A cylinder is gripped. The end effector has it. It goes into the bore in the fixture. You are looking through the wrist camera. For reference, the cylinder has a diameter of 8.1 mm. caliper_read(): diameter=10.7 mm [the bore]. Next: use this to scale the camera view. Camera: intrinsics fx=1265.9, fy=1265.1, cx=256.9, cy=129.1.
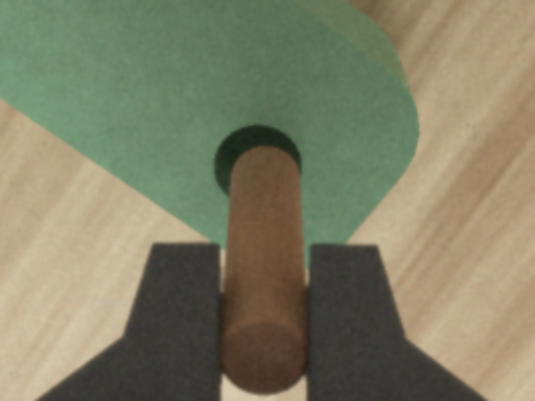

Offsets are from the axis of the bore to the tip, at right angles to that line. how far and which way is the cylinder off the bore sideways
1 mm right
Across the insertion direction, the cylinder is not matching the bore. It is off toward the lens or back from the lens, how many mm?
Back from the lens, 1 mm.
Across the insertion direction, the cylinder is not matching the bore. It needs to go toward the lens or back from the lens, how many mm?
Toward the lens, 1 mm.
